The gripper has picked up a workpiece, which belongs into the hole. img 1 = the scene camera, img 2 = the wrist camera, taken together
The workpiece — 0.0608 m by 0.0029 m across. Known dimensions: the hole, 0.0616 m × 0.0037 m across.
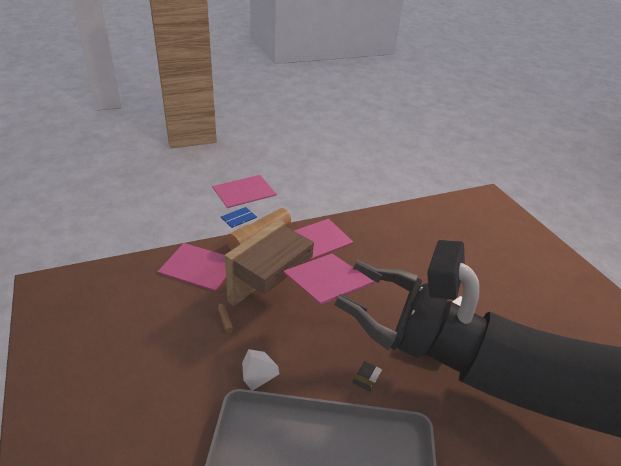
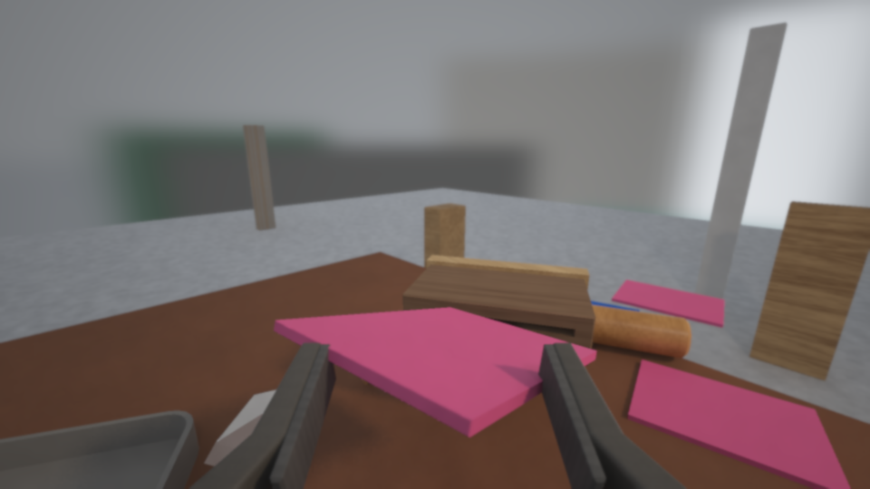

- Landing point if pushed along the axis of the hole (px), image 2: (516, 311)
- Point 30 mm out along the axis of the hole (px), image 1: (313, 276)
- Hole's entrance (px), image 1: (292, 263)
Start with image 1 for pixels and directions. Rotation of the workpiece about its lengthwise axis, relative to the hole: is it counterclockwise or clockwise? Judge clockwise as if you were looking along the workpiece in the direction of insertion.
Clockwise
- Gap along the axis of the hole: 16.5 mm
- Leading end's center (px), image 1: (308, 263)
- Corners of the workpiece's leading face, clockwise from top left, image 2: (450, 307), (596, 350), (595, 359), (449, 313)
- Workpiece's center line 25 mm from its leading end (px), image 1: (319, 271)
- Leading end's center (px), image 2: (513, 329)
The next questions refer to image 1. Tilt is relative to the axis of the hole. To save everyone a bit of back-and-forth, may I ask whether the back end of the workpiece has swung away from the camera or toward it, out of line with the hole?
Toward
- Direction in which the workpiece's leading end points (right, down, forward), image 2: [0.60, 0.10, 0.79]
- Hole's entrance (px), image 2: (500, 323)
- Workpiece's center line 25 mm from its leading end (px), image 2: (481, 336)
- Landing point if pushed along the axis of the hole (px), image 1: (296, 256)
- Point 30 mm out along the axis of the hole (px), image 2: (491, 361)
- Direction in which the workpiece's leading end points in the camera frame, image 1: [-0.47, -0.30, 0.83]
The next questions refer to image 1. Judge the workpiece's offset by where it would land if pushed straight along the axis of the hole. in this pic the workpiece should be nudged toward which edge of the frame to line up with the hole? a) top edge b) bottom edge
b
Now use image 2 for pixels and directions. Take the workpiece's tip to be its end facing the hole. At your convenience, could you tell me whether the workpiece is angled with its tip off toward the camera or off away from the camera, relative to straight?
Away
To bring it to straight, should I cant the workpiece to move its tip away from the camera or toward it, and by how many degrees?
Tip toward the camera, 16°
